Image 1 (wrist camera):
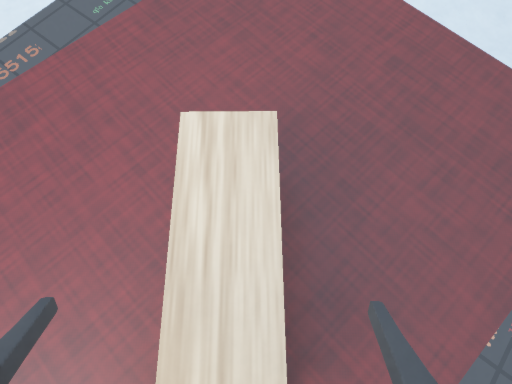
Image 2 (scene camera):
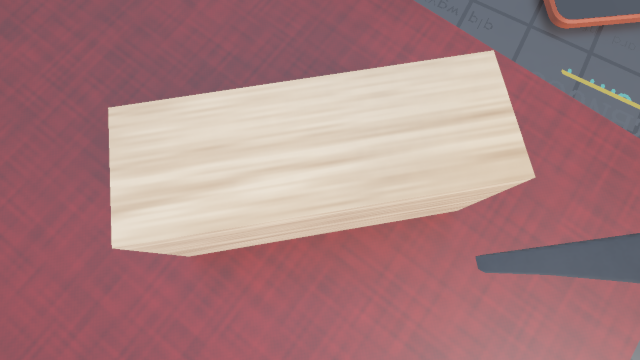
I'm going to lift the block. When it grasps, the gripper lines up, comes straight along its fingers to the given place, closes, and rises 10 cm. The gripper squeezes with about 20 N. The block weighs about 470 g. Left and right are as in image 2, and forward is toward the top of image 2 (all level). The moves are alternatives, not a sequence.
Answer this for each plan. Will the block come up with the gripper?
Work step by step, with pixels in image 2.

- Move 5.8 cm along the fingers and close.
Open fingertips: (265, 11) and (301, 280)
Their height above the table: 9.3 cm
Way in: clear.
Between the pads: nothing. They close 1.2 cm to the side of it.
Answer: No.

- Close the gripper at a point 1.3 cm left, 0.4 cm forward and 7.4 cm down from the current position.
Open fingertips: (336, 44) and (375, 252)
Their height above the table: 5.7 cm
Way in: clear.
The fingers overlap it by 4.4 cm from their tips.
Width at the pads: 5.9 cm
Once gripped, the pads press on it head-on.
Weight: about 470 g
Center of mass: (317, 169)
The pads can hold that.
Answer: Yes.

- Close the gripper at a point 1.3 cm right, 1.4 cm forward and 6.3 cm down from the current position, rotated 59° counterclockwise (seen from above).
Open fingertips: (304, 73) and (526, 154)
Their height above the table: 6.7 cm
Way in: clear.
The fingers overlap it by 2.7 cm from their tips.
They meet a corner or a slope.
That's too steep for friction to hold.
Answer: No.

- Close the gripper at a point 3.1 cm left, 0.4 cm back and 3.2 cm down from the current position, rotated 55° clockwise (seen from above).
Open fingertips: (199, 221) and (416, 30)
Their height above the table: 9.9 cm
Way in: clear.
Between the pads: nothing. They close 1.9 cm to the side of it.
Answer: No.

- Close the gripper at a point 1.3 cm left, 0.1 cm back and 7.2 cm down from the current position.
Open fingertips: (337, 50) and (376, 264)
Their height above the table: 5.9 cm
Way in: clear.
The fingers overlap it by 4.0 cm from their tips.
Width at the pads: 5.8 cm
Once gripped, the pads press on it head-on.
Weight: about 470 g
Center of mass: (317, 169)
The pads can hold that.
Answer: Yes.

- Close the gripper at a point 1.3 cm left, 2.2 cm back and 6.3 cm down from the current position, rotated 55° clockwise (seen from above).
Open fingertips: (266, 276) and (441, 108)
Their height above the table: 6.8 cm
Way in: a finger hits the block at (489, 125).
Answer: No.
